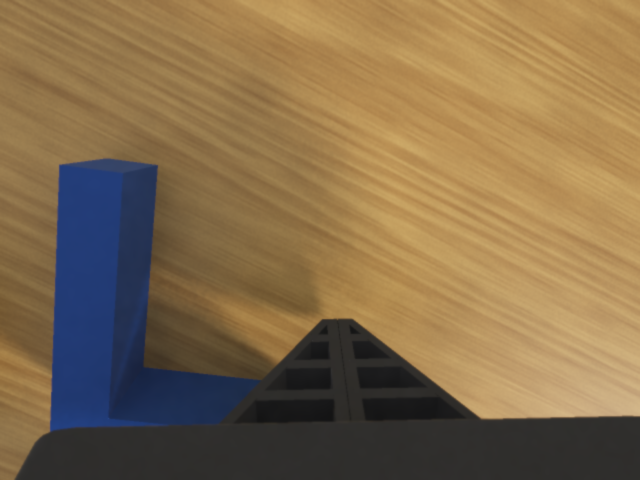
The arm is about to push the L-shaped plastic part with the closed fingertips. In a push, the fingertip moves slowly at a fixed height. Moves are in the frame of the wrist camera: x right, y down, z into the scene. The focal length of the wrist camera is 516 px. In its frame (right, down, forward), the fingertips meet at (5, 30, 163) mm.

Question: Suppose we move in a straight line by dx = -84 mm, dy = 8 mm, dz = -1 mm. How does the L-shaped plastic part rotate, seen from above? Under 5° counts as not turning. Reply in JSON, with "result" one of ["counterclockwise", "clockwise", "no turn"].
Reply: {"result": "no turn"}

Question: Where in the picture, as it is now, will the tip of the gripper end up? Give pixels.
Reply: (67, 358)

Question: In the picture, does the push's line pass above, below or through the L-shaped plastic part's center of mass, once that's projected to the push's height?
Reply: Through it
